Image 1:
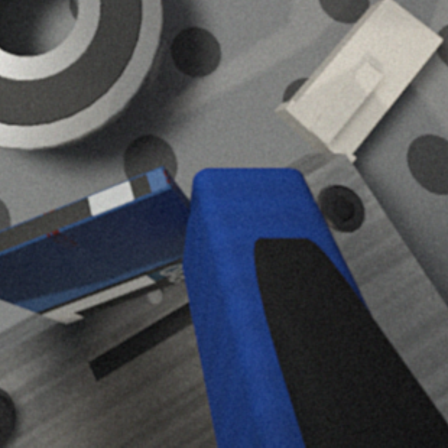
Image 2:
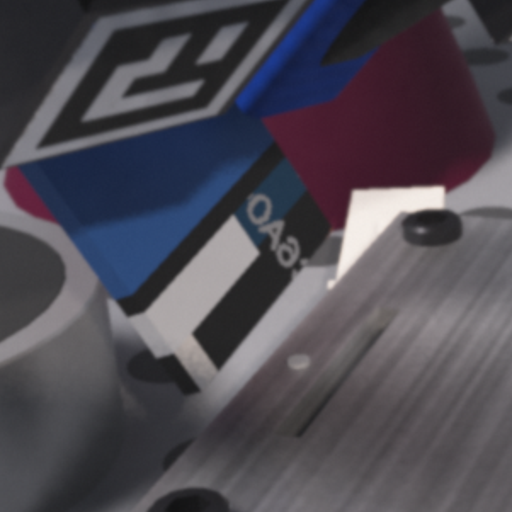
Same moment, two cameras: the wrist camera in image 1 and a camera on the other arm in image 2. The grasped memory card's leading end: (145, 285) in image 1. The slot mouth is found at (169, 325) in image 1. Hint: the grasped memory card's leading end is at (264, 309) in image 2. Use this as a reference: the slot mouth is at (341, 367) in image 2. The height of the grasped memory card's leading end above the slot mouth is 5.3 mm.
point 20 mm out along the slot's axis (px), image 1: (188, 381)
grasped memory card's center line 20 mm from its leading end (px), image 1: (94, 251)
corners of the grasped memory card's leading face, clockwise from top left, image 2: (317, 235), (334, 230), (203, 392), (185, 397)
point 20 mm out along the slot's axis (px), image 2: (322, 155)
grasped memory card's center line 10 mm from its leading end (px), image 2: (200, 217)
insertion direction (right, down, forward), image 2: [0.02, 0.92, 0.40]
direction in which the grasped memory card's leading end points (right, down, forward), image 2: [0.47, 0.80, 0.37]
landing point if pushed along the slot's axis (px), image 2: (269, 362)
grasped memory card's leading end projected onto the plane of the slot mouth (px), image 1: (143, 276)
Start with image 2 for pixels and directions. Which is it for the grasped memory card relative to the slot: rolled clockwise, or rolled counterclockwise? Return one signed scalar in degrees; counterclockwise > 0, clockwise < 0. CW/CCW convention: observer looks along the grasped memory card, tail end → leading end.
-9
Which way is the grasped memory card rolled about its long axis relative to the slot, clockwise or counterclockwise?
clockwise
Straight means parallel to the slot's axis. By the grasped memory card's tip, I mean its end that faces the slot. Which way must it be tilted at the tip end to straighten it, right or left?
left
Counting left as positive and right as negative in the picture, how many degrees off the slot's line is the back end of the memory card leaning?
27°
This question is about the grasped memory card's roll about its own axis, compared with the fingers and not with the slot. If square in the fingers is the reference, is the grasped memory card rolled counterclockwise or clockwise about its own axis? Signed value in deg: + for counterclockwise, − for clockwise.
13
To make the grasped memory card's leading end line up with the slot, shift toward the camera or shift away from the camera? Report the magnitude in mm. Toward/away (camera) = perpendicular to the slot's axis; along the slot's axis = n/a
2.4 mm toward
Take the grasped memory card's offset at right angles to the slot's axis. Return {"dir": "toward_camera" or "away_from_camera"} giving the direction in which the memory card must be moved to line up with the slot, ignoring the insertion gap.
{"dir": "toward_camera"}
